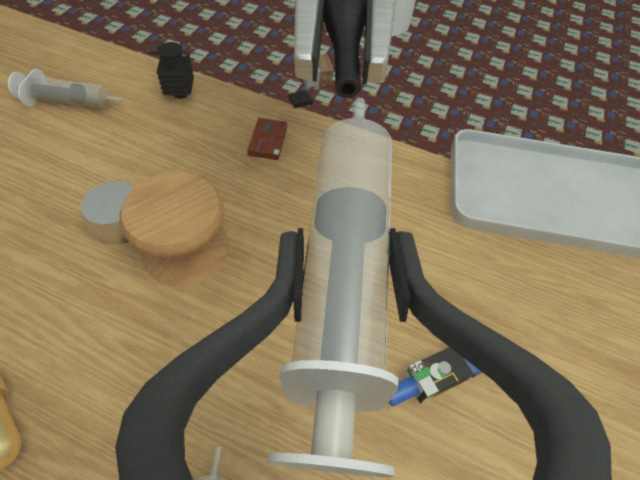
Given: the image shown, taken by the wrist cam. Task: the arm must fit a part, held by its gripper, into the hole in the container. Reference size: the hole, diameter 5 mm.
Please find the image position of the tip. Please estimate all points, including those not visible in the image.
[359, 101]

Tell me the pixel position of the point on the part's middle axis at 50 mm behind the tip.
[349, 229]

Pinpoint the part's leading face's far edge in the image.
[359, 105]

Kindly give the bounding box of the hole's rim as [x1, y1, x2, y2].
[341, 83, 355, 94]

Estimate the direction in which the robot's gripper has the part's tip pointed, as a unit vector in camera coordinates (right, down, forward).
[0.10, -0.86, 0.50]

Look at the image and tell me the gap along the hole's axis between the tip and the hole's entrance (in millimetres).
7.6 mm

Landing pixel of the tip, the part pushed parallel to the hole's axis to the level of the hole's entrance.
[358, 85]

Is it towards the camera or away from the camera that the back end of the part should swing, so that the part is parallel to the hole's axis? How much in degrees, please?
away, 1 degree

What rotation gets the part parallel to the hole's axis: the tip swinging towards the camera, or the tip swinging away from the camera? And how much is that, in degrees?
towards, 1 degree

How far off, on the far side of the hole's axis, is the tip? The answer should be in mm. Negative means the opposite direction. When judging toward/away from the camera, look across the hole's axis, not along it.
-1.0

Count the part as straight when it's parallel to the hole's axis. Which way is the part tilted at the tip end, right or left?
Right

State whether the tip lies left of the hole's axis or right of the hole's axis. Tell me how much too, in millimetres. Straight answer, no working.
right, 3.6 mm
